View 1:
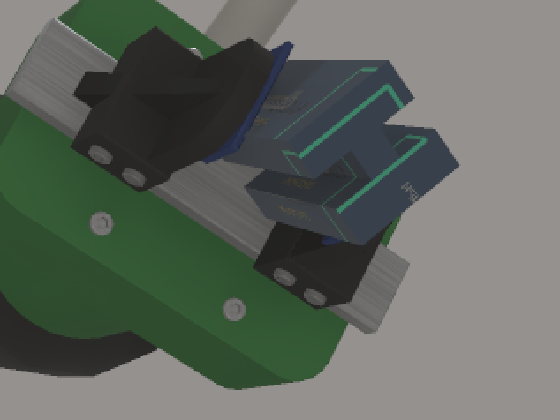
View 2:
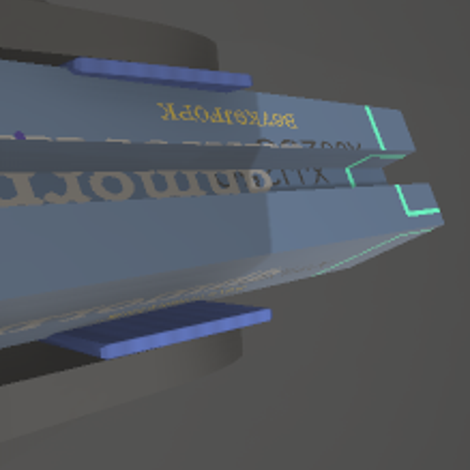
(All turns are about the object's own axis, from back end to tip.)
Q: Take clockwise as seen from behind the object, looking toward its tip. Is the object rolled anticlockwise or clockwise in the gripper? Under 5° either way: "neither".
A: anticlockwise
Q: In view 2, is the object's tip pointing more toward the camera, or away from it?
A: away
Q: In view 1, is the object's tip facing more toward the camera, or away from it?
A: toward
